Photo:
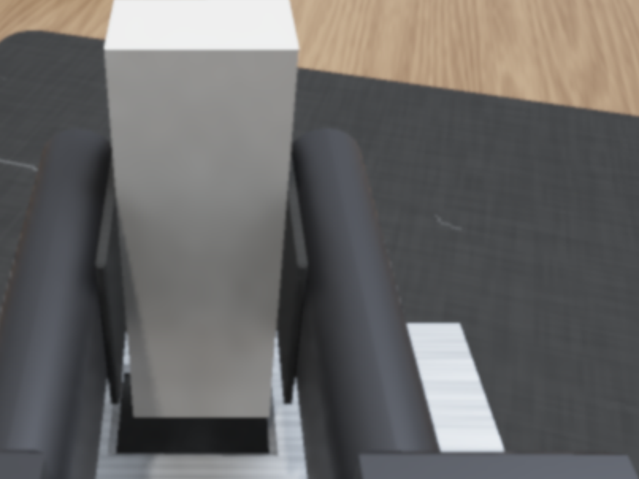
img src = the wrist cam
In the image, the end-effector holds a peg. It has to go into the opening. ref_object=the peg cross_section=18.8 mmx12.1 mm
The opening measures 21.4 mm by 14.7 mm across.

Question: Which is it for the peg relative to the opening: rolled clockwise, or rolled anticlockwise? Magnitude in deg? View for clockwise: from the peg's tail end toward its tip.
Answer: 0.0°
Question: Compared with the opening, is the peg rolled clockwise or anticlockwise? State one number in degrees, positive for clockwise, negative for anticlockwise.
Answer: 0.0
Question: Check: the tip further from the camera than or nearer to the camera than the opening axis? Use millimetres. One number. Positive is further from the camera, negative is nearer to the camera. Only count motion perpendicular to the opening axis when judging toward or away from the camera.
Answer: 2
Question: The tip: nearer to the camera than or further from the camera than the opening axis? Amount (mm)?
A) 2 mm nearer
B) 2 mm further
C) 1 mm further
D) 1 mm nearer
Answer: B
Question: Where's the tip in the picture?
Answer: [201, 383]
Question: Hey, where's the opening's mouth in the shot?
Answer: [193, 407]
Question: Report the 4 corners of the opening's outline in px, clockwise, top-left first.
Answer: [123, 368], [264, 369], [270, 450], [114, 449]
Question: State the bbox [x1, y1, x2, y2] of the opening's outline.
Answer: [114, 368, 270, 450]
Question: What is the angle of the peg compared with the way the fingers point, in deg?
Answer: 91.1
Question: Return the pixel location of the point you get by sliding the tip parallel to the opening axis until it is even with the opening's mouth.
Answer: [201, 396]
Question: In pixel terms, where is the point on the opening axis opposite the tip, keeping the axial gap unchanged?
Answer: [193, 395]
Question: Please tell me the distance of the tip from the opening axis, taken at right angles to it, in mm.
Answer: 2
